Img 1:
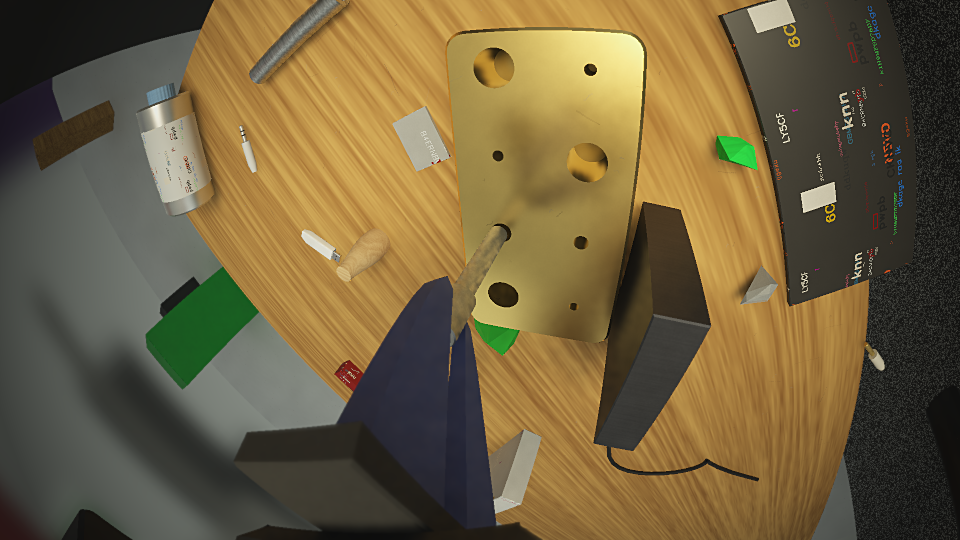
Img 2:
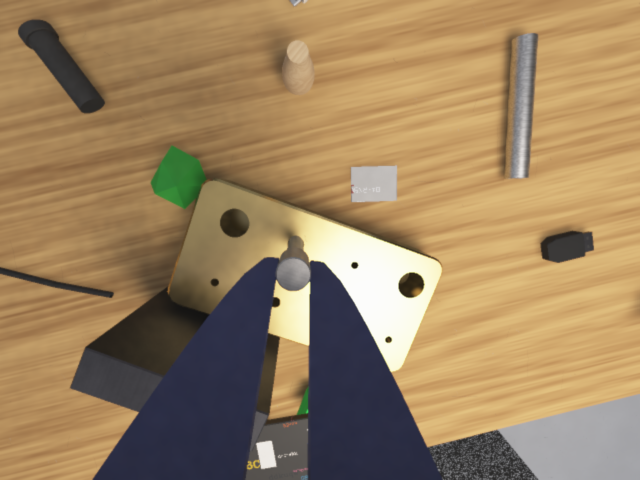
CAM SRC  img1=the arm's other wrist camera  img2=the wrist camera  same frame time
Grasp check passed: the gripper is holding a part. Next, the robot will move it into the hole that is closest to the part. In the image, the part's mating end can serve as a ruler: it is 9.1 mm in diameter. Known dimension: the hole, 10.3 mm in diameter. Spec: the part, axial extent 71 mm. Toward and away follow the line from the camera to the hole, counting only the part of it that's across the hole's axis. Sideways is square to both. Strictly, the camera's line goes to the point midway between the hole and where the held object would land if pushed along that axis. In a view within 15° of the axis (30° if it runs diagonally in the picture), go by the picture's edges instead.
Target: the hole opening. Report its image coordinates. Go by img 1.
(501, 232)
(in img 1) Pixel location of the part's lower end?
(498, 234)
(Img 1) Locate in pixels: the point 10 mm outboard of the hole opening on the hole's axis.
(495, 242)
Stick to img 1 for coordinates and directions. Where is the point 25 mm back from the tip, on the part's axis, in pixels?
(481, 261)
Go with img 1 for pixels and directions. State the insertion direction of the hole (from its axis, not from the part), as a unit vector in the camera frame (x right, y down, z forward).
[0.33, -0.56, 0.76]
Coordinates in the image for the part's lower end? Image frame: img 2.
(296, 243)
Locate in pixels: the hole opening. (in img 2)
(295, 244)
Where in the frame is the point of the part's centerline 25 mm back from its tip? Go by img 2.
(295, 251)
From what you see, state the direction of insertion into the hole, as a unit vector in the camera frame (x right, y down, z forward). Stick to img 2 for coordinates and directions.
[-0.05, -0.14, 0.99]
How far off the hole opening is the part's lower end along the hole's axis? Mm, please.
1.0 mm
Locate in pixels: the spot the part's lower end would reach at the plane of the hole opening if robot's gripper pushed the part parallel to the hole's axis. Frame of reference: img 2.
(296, 242)
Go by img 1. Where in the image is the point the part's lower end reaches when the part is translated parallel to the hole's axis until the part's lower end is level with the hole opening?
(498, 233)
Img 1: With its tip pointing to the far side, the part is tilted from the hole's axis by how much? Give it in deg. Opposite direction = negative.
0
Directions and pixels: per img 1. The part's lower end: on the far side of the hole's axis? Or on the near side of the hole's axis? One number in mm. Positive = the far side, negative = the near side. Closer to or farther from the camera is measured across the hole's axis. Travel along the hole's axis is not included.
+0.9
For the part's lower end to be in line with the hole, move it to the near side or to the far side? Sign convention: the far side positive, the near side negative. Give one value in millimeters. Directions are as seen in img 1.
-0.9
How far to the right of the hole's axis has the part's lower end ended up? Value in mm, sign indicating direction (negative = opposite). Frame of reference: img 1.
-0.9
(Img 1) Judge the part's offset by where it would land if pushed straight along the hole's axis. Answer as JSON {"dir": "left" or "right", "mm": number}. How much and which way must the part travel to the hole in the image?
{"dir": "right", "mm": 0.9}
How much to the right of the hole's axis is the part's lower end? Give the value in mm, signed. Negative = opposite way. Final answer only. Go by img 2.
+0.1
